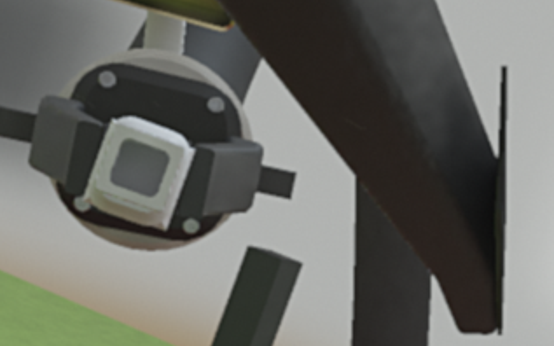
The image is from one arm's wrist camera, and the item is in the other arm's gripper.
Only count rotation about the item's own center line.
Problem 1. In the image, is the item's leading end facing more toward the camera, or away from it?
toward
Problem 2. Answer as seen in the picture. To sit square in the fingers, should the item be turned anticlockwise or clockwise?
anticlockwise
